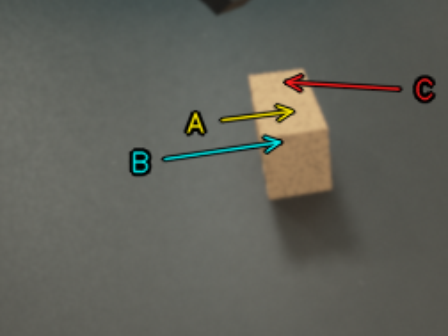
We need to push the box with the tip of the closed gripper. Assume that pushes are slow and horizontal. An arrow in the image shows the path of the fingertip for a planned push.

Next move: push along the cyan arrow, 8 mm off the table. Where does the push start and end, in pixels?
From (164, 159) to (279, 142)

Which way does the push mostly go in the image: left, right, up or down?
right

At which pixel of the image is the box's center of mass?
(287, 128)

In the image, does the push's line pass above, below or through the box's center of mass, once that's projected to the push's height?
Through it

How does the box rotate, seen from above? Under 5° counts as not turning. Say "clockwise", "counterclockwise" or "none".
none
